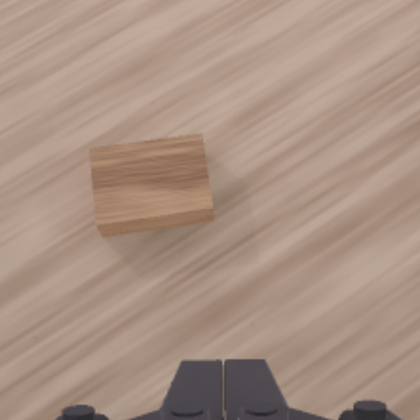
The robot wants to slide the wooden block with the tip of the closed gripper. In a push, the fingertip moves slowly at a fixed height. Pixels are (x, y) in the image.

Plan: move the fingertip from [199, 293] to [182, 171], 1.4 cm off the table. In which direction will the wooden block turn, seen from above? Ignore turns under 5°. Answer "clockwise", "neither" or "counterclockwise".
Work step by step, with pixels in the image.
In the image, it goes mostly up.
The center of mass is at [152, 185]. Projected to the push's height, it's at [151, 181].
The push's line passes right of the center of mass.
Pushing up, right of the center of mass, turns it counterclockwise.
Answer: counterclockwise
